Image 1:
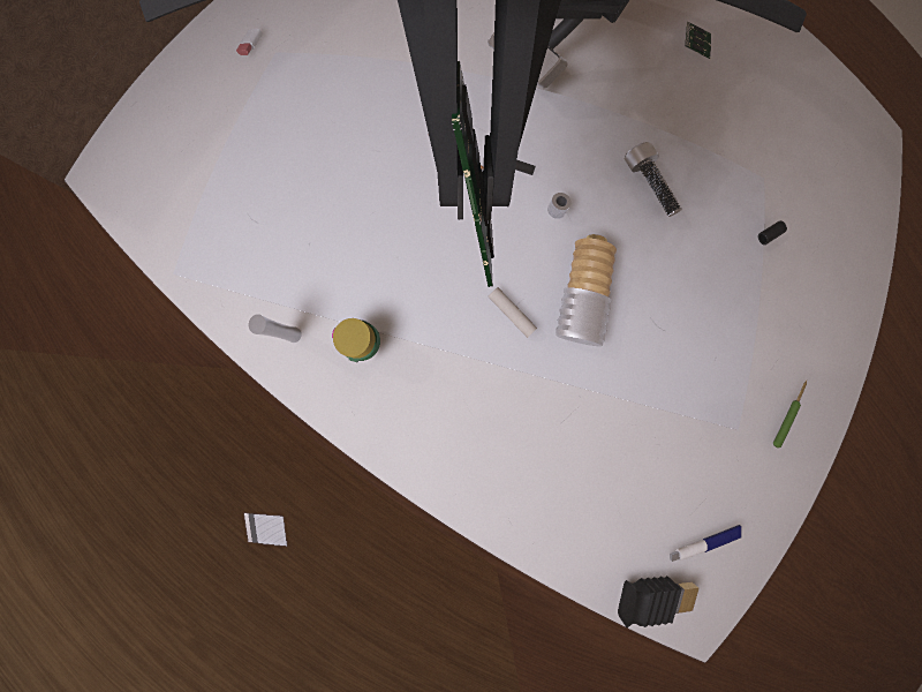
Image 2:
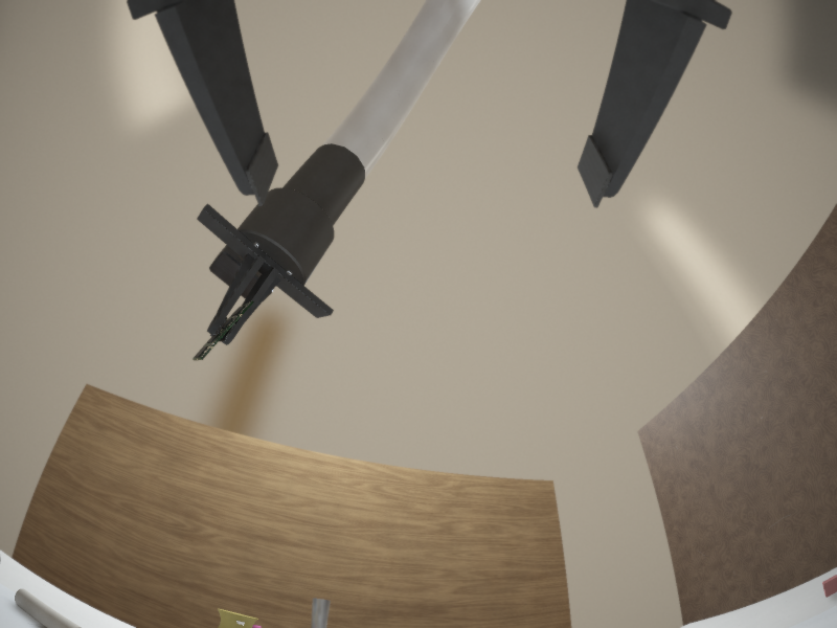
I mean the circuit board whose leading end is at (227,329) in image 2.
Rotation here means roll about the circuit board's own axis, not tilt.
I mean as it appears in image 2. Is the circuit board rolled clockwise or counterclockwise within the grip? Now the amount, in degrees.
10.1° clockwise

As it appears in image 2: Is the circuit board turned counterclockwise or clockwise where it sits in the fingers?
Clockwise

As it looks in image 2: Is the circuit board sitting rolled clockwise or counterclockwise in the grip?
Clockwise
